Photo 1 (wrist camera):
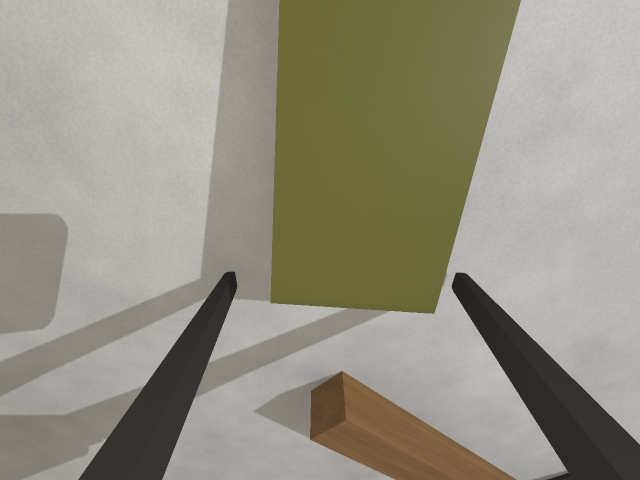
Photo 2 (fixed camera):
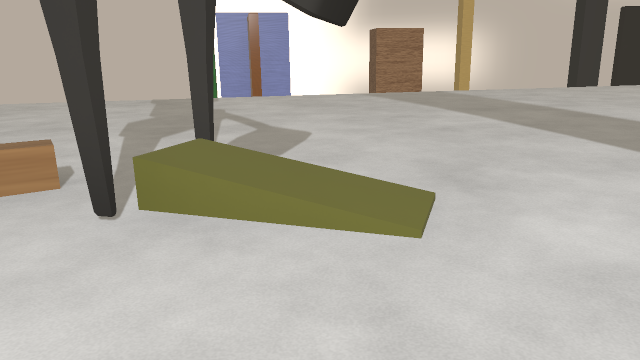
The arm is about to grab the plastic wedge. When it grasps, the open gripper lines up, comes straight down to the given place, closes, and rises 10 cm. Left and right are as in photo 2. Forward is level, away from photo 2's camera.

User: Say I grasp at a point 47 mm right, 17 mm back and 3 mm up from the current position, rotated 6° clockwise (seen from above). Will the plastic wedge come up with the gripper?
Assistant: Yes.
